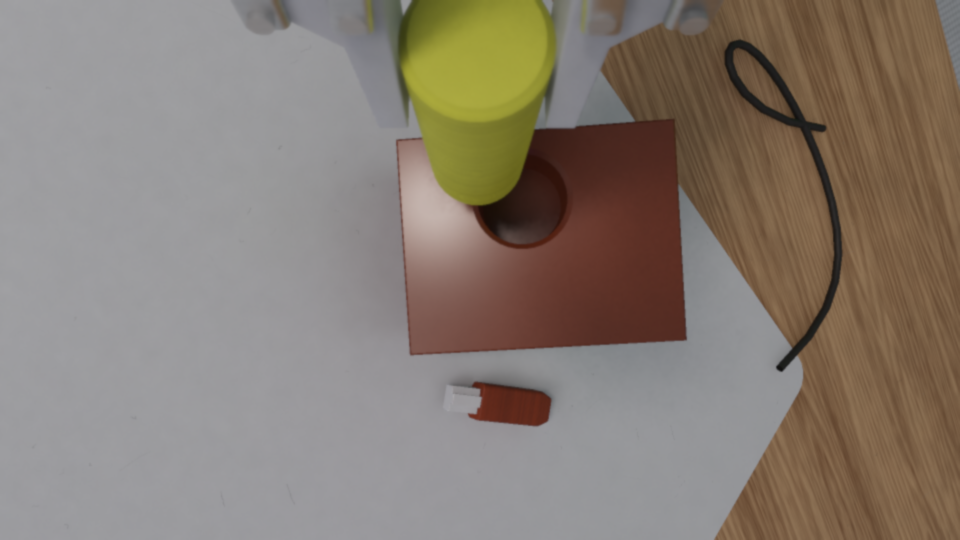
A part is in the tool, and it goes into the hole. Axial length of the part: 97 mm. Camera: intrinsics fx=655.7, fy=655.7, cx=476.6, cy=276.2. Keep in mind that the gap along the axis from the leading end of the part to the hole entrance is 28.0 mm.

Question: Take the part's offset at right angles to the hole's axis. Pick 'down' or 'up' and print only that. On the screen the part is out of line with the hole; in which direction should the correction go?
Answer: down
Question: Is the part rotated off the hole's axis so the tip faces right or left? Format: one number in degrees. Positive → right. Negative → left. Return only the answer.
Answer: -4
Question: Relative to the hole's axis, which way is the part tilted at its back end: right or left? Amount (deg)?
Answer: Right, 4 degrees
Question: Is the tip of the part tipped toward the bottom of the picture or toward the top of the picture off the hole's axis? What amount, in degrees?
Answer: Down, 5 degrees
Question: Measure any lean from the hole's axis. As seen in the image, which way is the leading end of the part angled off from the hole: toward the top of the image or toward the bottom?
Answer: bottom
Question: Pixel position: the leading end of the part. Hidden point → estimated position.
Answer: (477, 161)
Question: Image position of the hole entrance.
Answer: (522, 198)
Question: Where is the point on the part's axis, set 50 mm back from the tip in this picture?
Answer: (477, 115)
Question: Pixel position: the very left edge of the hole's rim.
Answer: (477, 198)
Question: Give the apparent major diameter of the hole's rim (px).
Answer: 91 px
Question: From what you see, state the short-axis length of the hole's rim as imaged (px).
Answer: 90 px
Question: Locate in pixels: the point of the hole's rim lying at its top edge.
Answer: (522, 153)
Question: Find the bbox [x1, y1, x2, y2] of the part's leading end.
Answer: [437, 122, 516, 200]
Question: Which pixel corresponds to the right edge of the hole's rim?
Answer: (567, 198)
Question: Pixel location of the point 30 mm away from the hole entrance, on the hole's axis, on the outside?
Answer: (522, 190)
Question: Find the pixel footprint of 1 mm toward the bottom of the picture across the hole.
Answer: 2.6
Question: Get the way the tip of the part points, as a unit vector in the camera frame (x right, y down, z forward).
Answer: [0.00, 0.06, 1.00]
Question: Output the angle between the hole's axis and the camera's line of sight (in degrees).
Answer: 5 degrees
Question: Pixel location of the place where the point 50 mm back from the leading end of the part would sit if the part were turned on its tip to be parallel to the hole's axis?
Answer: (465, 132)
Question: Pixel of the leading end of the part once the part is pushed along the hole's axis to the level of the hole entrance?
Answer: (481, 172)
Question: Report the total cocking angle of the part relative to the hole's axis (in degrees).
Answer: 6 degrees
